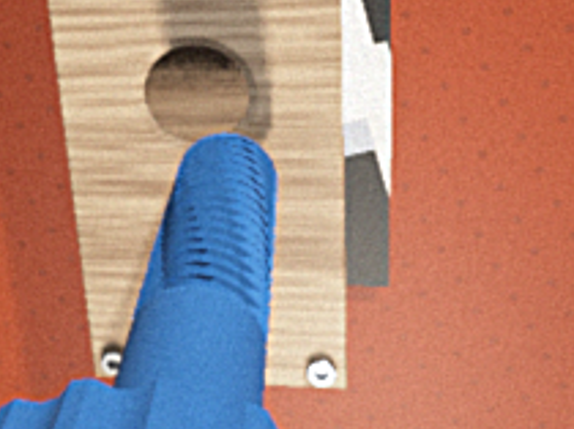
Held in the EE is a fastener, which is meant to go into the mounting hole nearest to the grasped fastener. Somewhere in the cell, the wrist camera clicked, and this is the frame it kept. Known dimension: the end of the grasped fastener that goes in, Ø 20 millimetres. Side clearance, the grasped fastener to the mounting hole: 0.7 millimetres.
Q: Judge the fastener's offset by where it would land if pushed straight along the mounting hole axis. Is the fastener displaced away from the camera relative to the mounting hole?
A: Yes
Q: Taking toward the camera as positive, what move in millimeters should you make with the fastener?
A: 10.6 mm
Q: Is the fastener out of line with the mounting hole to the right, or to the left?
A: right
